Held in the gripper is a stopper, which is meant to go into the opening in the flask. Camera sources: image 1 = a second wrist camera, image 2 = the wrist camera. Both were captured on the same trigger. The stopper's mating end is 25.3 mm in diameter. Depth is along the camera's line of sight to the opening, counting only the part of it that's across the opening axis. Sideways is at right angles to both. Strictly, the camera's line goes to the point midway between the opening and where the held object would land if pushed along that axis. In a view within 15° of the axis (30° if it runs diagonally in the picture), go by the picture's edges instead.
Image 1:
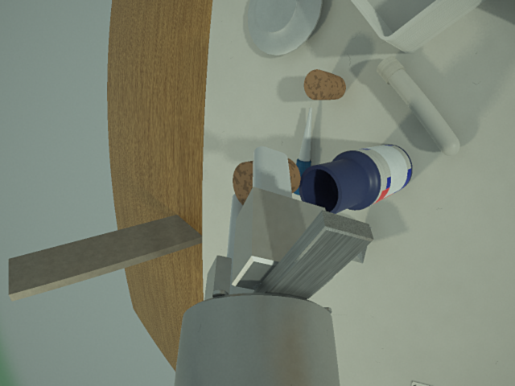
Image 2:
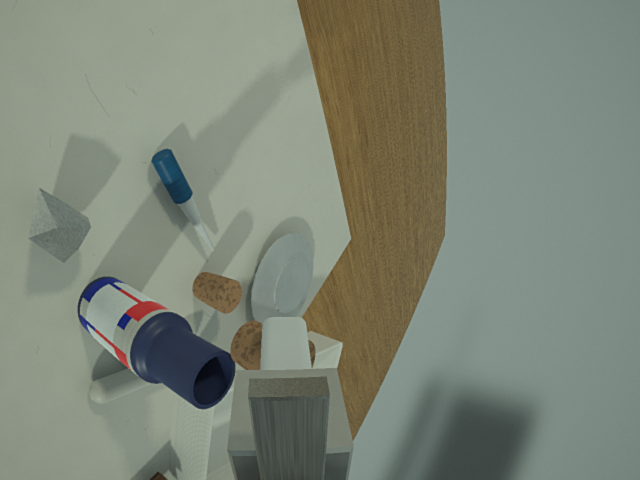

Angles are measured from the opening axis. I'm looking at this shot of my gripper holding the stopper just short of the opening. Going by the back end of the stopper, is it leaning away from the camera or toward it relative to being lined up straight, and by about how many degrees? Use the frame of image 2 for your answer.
Toward the camera, 2°
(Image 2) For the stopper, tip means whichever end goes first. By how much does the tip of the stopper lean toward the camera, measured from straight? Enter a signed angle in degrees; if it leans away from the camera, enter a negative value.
-2°
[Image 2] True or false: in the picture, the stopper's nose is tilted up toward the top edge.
True
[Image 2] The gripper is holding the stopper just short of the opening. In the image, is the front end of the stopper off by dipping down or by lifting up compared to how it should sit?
up
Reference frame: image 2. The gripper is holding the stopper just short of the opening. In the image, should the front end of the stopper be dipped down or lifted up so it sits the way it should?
down
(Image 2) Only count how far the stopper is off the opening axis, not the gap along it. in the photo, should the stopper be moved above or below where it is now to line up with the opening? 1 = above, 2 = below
2
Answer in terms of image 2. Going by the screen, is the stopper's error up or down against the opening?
The error is up on the screen.
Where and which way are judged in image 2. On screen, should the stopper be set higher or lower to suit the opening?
lower
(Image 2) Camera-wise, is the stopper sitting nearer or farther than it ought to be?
farther
